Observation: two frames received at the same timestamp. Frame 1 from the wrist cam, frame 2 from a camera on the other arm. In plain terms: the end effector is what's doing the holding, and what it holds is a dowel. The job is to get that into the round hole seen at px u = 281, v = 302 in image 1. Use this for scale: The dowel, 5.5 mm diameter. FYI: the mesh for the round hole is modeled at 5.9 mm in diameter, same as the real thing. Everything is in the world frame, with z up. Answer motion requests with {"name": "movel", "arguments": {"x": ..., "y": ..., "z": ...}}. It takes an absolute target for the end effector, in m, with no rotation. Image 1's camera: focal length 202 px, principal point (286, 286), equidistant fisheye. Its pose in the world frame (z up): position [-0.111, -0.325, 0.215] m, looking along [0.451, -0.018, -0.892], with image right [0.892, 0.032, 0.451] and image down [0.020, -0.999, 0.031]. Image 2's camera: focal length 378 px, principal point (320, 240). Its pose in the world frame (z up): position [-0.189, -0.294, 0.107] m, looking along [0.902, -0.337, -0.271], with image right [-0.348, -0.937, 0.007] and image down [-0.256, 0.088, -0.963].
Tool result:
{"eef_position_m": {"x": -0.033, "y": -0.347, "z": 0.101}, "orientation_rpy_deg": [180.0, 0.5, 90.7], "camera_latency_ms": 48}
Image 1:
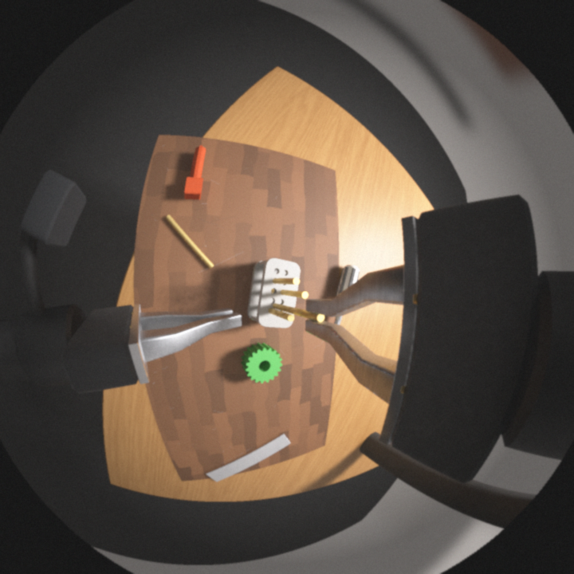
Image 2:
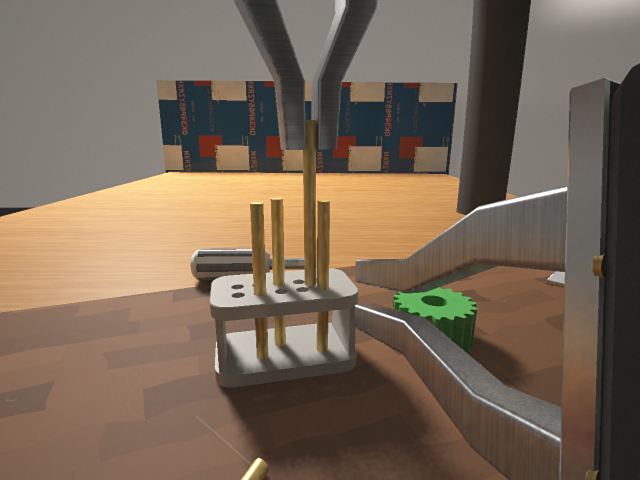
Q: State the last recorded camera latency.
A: 48 ms

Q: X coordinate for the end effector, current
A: -0.033

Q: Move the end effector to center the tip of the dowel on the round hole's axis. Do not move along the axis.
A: {"name": "movel", "arguments": {"x": -0.026, "y": -0.343, "z": 0.101}}
